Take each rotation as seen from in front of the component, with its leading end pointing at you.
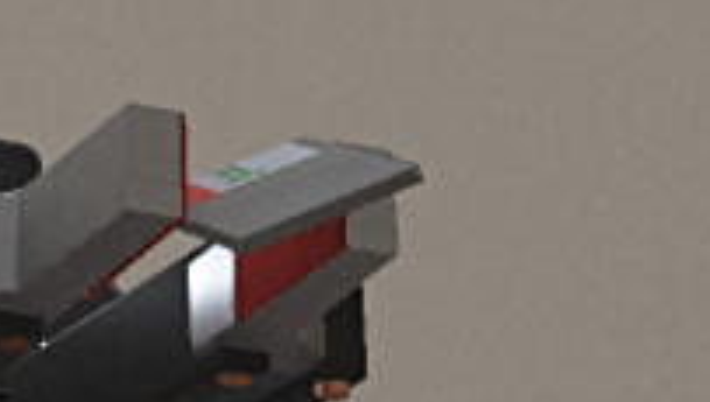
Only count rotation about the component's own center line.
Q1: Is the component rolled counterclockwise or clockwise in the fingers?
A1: counterclockwise
